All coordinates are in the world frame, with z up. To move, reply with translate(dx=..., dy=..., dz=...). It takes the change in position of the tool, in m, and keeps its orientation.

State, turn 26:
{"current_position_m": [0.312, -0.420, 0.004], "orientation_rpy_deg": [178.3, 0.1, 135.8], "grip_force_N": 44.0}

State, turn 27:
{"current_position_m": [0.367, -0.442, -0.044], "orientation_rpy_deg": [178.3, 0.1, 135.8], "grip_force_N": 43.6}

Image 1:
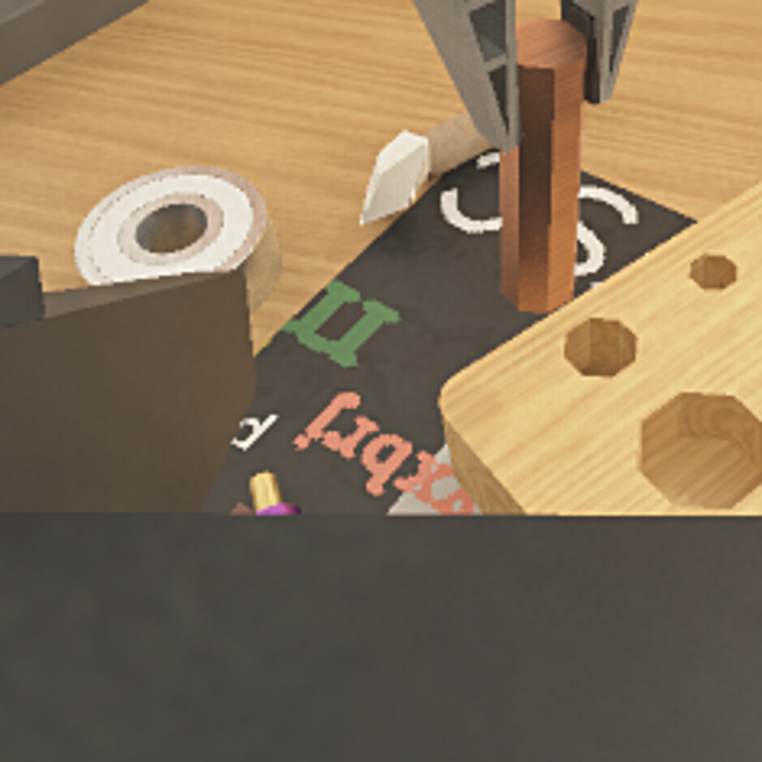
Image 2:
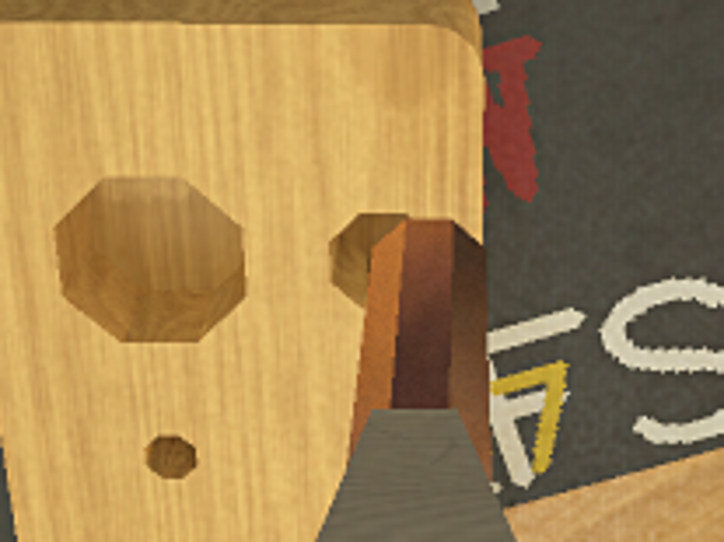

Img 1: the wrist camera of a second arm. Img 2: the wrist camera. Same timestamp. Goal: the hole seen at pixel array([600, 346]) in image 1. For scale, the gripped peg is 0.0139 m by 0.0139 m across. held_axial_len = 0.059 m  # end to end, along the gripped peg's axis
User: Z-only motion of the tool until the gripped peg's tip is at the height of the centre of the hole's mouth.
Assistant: translate(dx=0.000, dy=0.000, dz=-0.021)
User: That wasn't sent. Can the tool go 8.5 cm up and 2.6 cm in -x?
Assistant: translate(dx=-0.026, dy=0.000, dz=0.085)
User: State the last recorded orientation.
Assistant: [178.3, 0.1, 135.8]
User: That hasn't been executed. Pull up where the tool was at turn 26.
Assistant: [0.312, -0.420, 0.004]
